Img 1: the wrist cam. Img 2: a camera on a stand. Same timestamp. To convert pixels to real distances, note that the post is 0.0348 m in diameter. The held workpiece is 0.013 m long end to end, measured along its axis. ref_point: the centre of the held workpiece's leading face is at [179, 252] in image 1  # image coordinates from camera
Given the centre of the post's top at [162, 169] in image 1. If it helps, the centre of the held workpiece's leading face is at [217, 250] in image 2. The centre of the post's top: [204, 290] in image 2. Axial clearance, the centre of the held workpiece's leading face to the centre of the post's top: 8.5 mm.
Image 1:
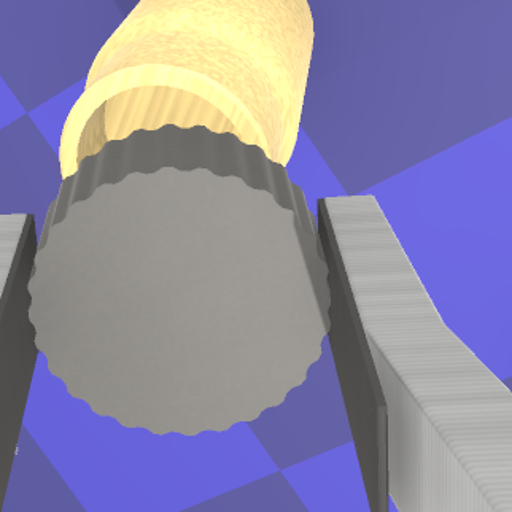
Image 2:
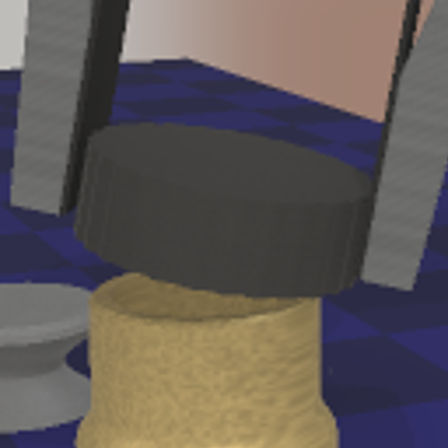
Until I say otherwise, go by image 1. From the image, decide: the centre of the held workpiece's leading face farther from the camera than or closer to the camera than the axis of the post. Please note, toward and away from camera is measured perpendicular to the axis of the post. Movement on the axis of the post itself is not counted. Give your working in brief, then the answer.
Image 1: leading end at [179, 252], post at [162, 169]
Image 2: leading end at [217, 250], post at [204, 290]
Let g be the gap along the axis, d the offset away from image 1's camera, and s the offset to the right in image 1
s ≈ 7.3 mm
In image 1 it looks 9.8 mm out along the axis: 0.5 g + 0.87 d - 0.04 s = 9.8
In image 2 it looks 5.7 mm out along the axis: 0.97 g - 0.21 d - 0.15 s = 5.7
Solving: g = 8.5 mm, d = 6.7 mm
So: farther
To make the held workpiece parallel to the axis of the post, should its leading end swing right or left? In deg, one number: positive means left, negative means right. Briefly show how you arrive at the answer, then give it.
Leading end at [179, 252]
10 mm back along its center line: [179, 291]
If it were straight, that would be at [165, 291]
The difference has a component of 13.2 px right
At about 7.21 px/mm, that's 13.2 / 7.21 = 1.8 mm
Its rear end leans asin(1.8 / 10) = 10° that way, so its leading end points left
So: -10
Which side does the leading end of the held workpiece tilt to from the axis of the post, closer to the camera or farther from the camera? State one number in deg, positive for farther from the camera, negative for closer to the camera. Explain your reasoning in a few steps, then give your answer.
Leading end at [179, 252]
10 mm back along its center line: [179, 291]
If it were straight, that would be at [165, 291]
The difference has a component of 4.3 px closer to the camera
At about 6.08 px/mm, that's 4.3 / 6.08 = 0.7 mm
Its rear end leans asin(0.7 / 10) = 4° that way, so its leading end points farther from the camera
So: 4
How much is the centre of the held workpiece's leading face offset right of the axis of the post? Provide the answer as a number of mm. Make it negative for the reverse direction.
7.3
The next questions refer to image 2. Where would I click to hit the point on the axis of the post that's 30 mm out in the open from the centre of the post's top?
[201, 93]
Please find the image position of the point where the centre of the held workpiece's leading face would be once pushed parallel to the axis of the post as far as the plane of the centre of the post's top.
[218, 307]
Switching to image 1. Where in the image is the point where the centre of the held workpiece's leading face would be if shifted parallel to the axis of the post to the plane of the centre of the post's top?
[190, 222]
